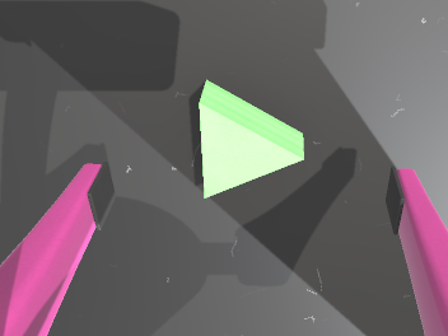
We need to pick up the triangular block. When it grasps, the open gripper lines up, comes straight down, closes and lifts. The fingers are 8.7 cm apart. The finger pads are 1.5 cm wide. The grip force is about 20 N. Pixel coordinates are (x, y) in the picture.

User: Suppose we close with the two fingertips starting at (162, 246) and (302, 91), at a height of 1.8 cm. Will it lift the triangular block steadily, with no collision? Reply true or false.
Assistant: false
